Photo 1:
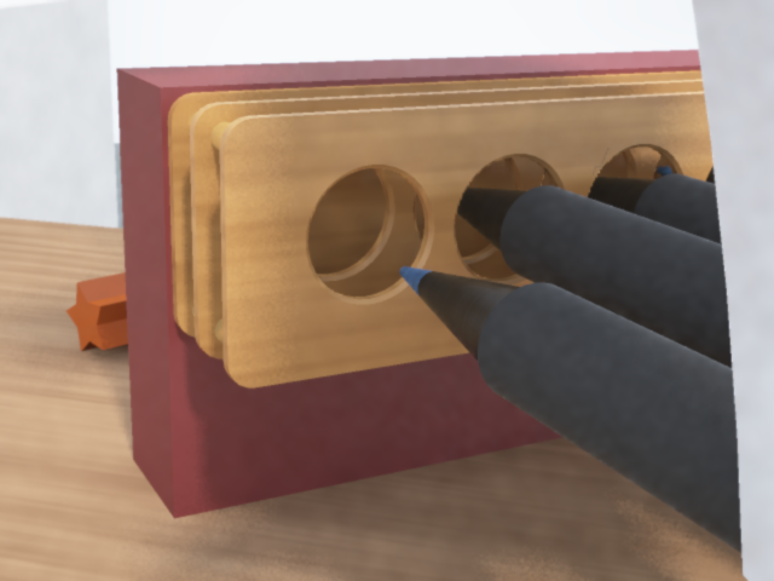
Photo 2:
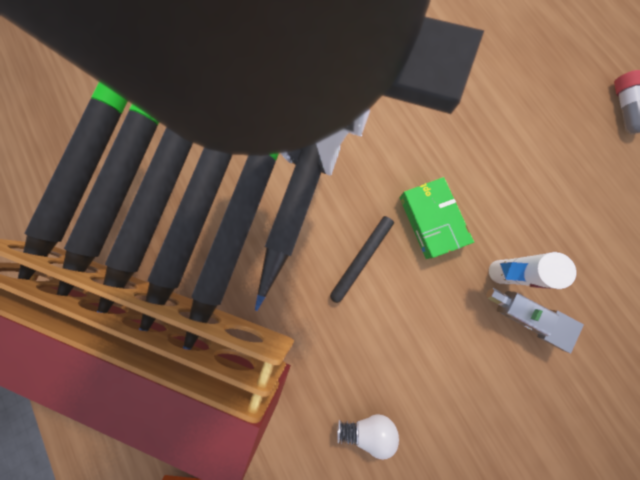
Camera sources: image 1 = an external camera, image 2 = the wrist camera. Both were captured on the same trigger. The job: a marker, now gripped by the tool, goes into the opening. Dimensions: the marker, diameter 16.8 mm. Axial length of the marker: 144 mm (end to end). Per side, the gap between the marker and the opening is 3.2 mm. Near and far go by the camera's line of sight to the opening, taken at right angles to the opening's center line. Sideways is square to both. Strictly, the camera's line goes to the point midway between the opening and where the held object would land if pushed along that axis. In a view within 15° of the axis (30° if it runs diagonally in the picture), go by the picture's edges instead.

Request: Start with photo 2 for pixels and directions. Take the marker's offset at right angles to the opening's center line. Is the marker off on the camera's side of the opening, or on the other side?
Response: the other side

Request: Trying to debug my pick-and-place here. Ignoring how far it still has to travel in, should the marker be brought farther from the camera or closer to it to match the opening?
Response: Closer

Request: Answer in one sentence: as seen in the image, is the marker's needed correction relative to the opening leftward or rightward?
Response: Its needed correction is leftward.
